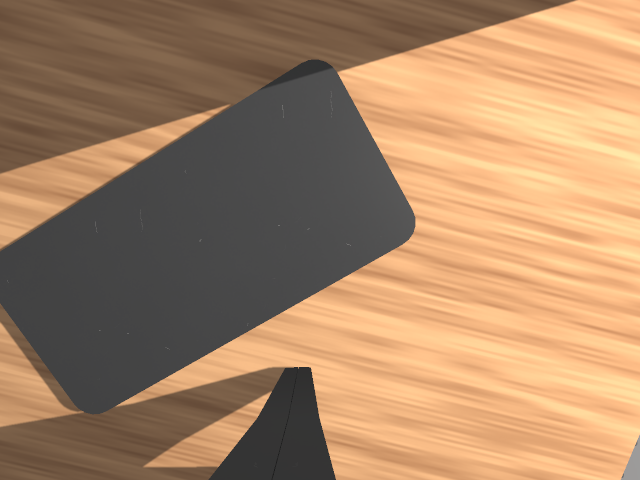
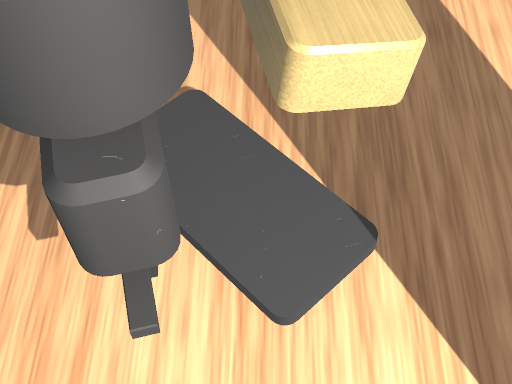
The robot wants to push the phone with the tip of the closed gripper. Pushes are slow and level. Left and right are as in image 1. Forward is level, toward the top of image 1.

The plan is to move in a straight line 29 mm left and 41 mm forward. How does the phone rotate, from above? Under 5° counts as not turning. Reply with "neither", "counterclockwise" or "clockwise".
neither

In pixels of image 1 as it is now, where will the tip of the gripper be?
(213, 260)

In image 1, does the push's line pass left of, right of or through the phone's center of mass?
Through it

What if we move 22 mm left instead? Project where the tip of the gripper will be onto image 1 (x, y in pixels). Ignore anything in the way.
(238, 371)
